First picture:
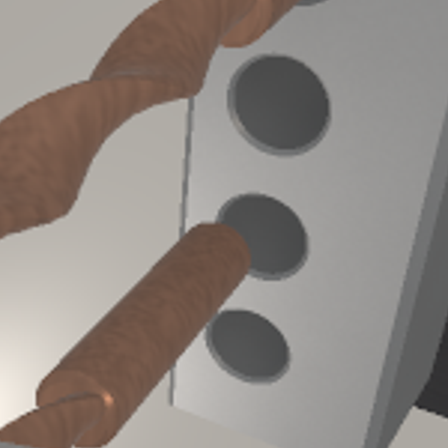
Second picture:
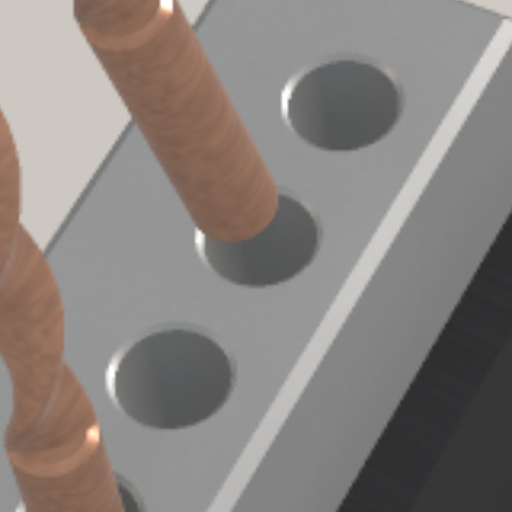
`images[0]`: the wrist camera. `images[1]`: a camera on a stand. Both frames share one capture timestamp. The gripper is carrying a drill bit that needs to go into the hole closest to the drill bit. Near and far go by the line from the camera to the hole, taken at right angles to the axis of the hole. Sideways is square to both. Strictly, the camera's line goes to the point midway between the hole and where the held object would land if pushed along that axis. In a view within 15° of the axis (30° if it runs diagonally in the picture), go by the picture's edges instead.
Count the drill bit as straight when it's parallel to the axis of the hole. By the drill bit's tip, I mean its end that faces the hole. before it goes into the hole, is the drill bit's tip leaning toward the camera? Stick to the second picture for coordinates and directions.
no
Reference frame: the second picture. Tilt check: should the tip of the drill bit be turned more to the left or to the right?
left
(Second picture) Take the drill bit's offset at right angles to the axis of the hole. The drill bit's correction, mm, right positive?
1.7 mm
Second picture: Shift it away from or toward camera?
Away
